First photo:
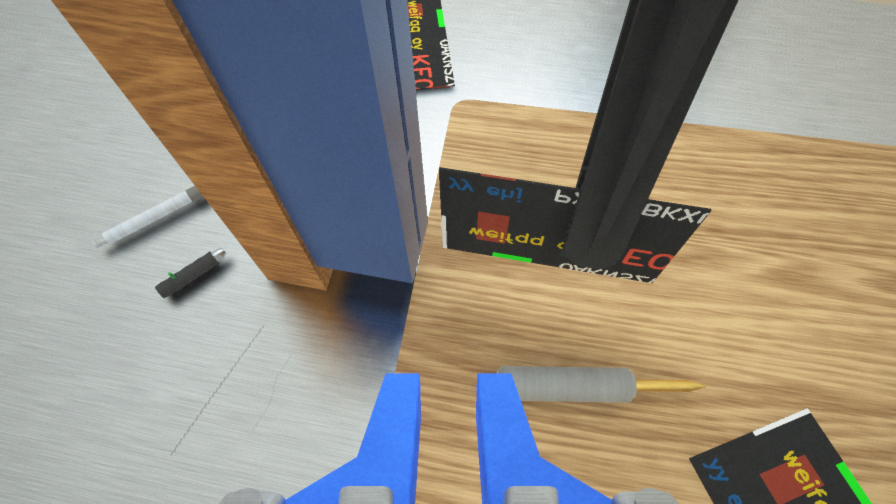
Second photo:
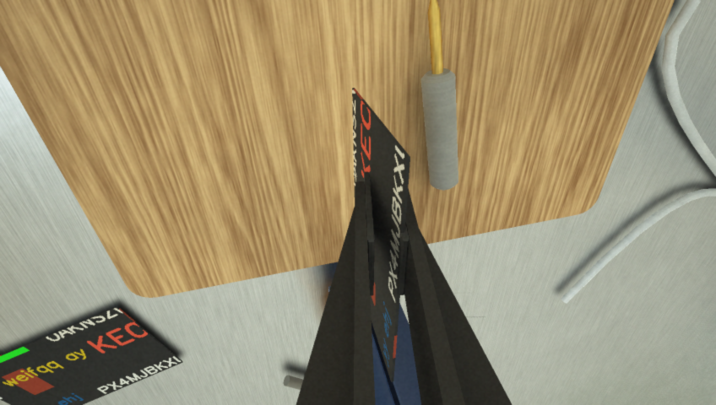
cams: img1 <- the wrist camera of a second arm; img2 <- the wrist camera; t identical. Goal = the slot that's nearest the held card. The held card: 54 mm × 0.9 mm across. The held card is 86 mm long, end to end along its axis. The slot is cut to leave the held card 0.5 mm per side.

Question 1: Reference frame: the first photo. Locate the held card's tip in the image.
(441, 212)

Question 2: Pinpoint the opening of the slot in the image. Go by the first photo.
(415, 207)

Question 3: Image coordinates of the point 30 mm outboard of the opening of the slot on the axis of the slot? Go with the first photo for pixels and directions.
(495, 220)

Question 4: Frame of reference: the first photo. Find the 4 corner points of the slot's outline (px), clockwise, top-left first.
(409, 159), (420, 240), (419, 244), (408, 164)

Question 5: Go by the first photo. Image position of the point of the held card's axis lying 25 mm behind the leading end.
(507, 223)

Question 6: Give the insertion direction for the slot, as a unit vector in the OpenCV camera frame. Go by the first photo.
[-0.98, -0.17, 0.11]

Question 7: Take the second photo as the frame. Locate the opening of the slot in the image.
(376, 339)

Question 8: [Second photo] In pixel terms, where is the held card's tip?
(372, 319)

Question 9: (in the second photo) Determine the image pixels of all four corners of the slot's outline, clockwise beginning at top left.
(359, 292), (363, 291), (400, 402), (395, 404)

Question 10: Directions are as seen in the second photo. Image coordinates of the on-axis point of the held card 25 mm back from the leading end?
(372, 275)

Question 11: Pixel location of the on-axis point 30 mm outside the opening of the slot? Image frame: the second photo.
(378, 288)

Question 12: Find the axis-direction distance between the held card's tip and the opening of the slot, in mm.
9.4

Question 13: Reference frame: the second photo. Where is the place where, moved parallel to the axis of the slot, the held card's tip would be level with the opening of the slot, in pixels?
(371, 334)

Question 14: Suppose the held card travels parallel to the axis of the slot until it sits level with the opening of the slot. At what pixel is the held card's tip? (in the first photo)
(416, 208)

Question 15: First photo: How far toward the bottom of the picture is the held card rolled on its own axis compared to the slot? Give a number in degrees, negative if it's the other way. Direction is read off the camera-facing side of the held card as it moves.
0

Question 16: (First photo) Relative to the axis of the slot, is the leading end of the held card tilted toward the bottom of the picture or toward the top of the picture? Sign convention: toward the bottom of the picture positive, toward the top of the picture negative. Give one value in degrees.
0

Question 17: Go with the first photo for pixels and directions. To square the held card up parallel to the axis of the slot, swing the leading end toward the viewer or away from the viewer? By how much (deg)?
0°

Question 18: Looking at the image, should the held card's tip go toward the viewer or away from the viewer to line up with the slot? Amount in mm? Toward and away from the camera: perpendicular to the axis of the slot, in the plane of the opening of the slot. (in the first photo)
3.1 mm toward

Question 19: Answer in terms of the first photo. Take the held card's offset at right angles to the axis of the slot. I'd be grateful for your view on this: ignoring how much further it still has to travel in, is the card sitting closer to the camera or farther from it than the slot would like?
farther

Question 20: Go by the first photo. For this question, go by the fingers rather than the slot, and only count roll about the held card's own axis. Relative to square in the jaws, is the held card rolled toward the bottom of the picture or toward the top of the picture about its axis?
Down

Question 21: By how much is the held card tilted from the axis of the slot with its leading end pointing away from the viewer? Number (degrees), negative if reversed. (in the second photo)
0
